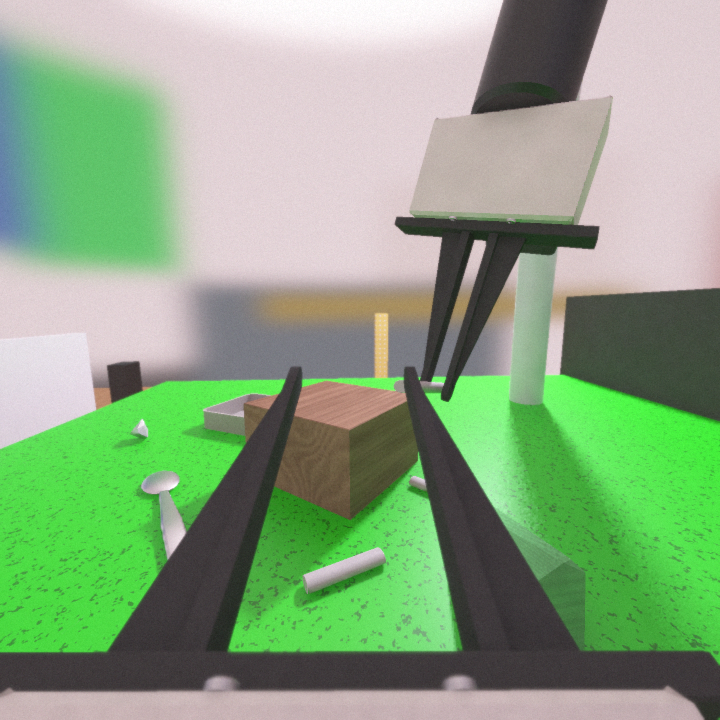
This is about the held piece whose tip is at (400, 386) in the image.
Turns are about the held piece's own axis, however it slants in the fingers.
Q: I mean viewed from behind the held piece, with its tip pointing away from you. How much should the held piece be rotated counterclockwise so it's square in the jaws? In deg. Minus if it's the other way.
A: +16.3
